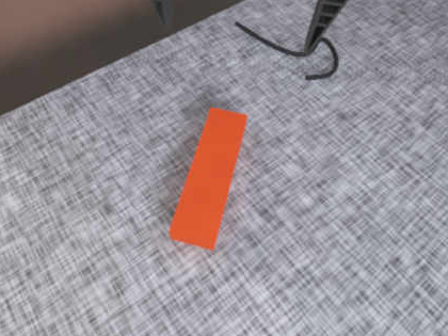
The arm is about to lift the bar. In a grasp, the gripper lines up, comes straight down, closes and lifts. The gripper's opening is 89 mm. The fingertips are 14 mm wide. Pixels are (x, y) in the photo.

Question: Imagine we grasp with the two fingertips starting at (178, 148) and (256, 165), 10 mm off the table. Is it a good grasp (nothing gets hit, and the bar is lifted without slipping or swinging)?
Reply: Yes.
